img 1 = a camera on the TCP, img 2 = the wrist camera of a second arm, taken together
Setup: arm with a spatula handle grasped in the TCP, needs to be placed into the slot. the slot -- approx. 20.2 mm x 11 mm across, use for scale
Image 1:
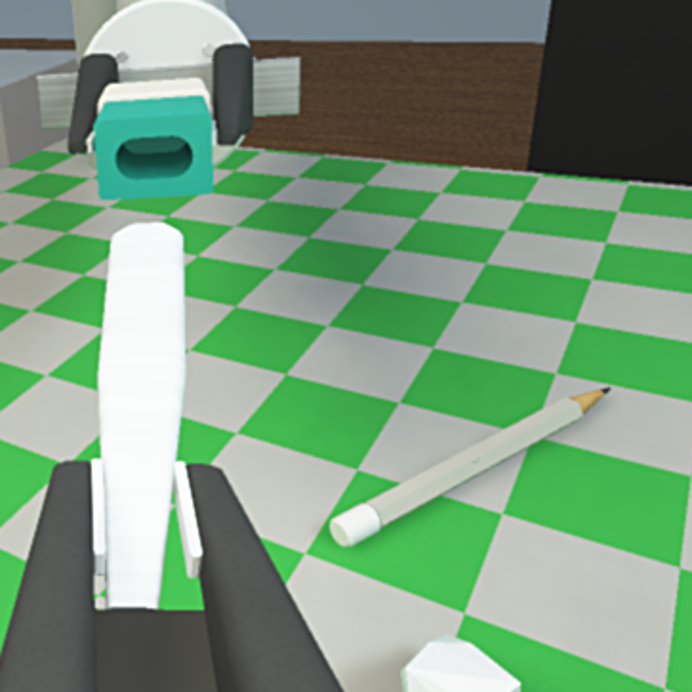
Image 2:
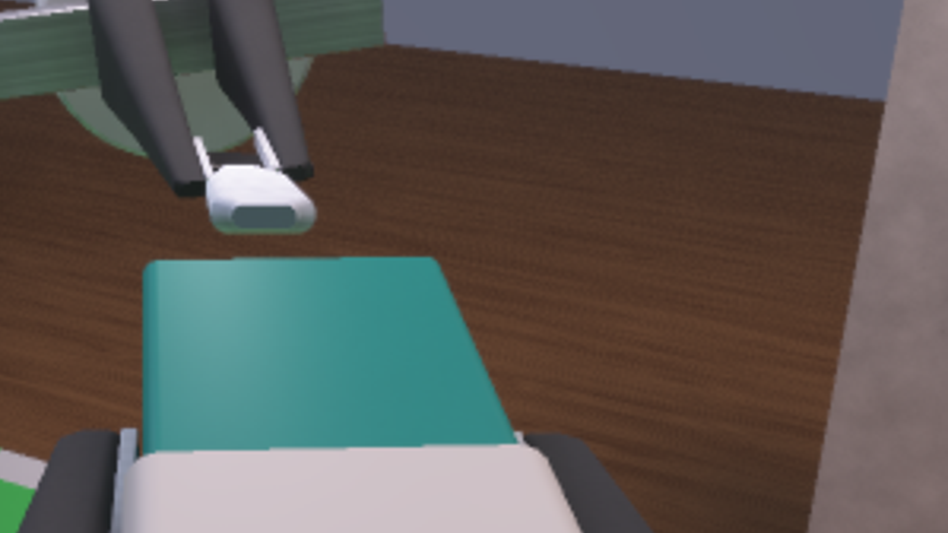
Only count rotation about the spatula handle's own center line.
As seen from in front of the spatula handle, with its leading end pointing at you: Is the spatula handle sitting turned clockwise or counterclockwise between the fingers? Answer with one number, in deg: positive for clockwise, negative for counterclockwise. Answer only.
9

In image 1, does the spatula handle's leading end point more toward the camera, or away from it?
away

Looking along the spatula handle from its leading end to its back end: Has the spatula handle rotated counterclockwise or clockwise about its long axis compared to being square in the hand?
clockwise
